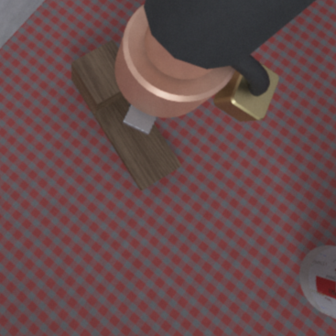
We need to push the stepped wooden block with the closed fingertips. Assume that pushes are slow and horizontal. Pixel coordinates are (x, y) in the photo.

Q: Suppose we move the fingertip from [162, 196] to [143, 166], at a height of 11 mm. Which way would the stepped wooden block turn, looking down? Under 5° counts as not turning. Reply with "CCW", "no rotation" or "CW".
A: no rotation
